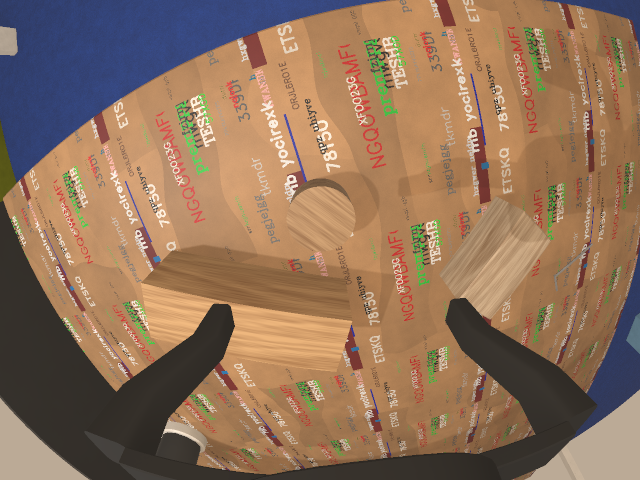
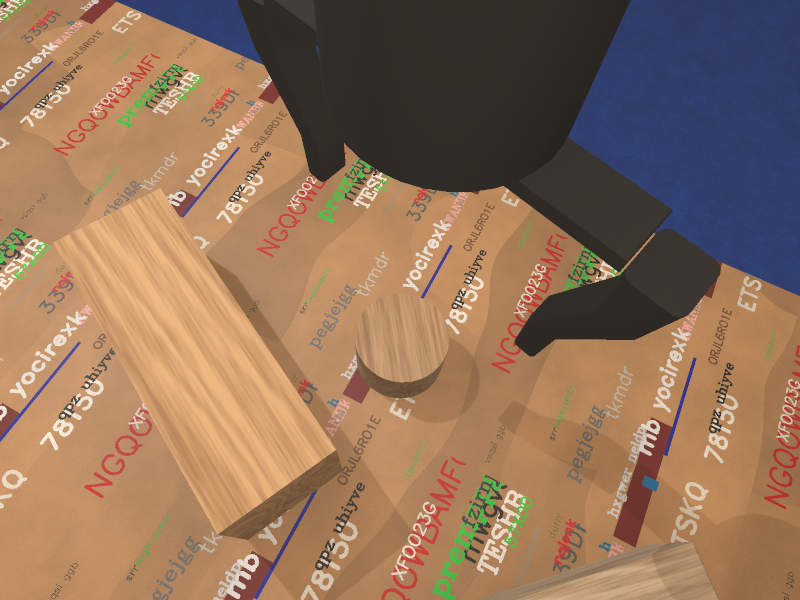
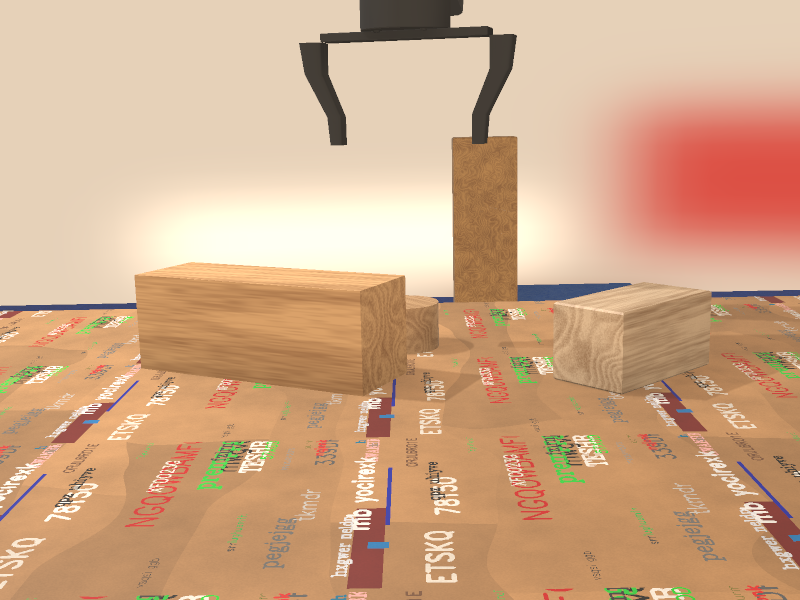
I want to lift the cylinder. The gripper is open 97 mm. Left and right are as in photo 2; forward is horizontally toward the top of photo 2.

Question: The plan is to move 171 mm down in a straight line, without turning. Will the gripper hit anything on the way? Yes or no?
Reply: Yes
